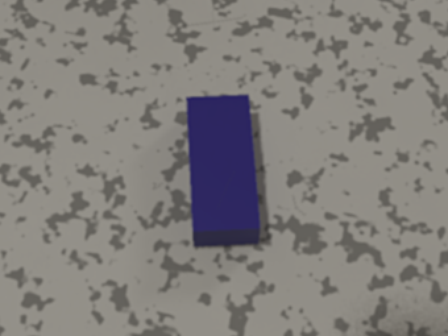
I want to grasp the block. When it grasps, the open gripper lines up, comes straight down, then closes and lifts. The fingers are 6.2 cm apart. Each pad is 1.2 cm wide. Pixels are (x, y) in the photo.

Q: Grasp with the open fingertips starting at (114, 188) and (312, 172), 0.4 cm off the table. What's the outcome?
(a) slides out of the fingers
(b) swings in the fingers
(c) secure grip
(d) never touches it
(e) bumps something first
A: c
